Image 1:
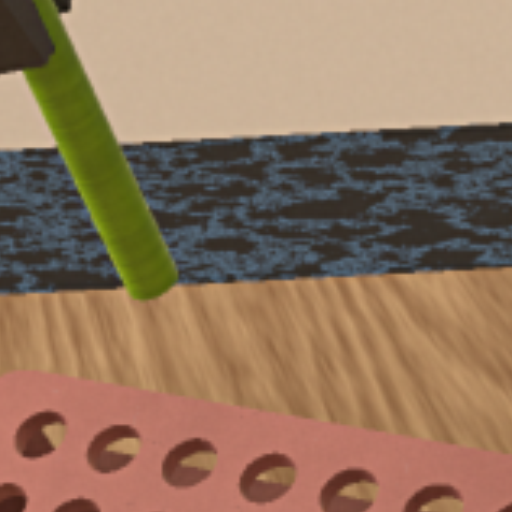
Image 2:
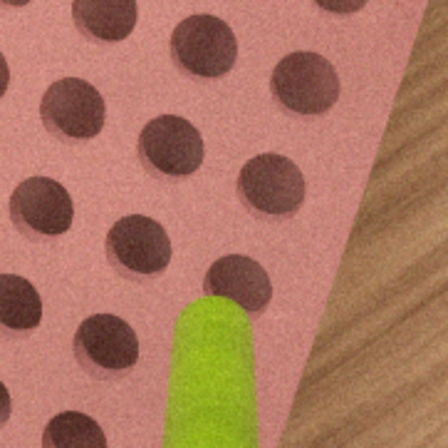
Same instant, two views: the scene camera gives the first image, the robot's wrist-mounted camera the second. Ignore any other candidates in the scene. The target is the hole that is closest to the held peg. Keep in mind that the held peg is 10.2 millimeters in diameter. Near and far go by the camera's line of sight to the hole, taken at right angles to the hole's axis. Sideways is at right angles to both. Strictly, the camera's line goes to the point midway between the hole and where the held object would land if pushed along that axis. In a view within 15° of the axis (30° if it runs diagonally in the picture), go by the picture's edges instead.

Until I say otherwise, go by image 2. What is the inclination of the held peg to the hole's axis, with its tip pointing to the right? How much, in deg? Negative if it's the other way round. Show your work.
Tip at [213, 336]
20 mm back along its center line: [211, 409]
If it were straight, that would be at [179, 410]
The difference has a component of 28.7 px to the right
At about 9.15 px/mm, that's 28.7 / 9.15 = 3.1 mm
Its rear end leans asin(3.1 / 20) = 9° that way, so its tip points to the left
So: -9

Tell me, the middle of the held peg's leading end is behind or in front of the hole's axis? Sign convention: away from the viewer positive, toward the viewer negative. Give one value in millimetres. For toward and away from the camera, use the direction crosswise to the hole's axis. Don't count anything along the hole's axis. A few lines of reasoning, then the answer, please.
Image 2: tip at [213, 336], hole at [270, 188]
Image 1: tip at [153, 282], hole at [267, 478]
Let g be the gap along the axis, d the offset away from image 2's camera, and s the offset to the right in image 2
s ≈ 1.4 mm
In image 2 it looks 19.5 mm out along the axis: 0.32 g + 0.95 d - 0.01 s = 19.5
In image 1 it looks 43.2 mm out along the axis: 0.66 g - 0.63 d + 0.4 s = 43.2
Solving: g = 63.7 mm, d = -0.9 mm
So: -0.9

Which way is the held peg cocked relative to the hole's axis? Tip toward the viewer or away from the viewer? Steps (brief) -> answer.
Tip at [213, 336]
20 mm back along its center line: [211, 409]
If it were straight, that would be at [179, 410]
The difference has a component of 14.6 px toward the viewer
At about 8.67 px/mm, that's 14.6 / 8.67 = 1.7 mm
Its rear end leans asin(1.7 / 20) = 5° that way, so its tip points away from the viewer
So: Away
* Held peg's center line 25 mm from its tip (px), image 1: [105, 181]
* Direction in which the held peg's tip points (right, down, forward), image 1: [0.40, 0.63, 0.67]
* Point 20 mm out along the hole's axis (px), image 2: [253, 224]
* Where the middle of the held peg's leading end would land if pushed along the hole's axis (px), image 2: [279, 188]
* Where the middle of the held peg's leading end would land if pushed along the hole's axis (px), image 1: [268, 471]
